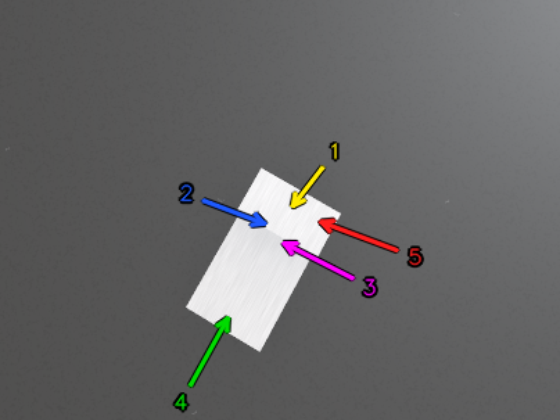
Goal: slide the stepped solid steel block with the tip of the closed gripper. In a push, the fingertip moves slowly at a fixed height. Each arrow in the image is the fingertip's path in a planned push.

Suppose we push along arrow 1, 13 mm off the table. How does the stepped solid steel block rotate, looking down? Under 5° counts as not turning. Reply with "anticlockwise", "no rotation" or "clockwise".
no rotation
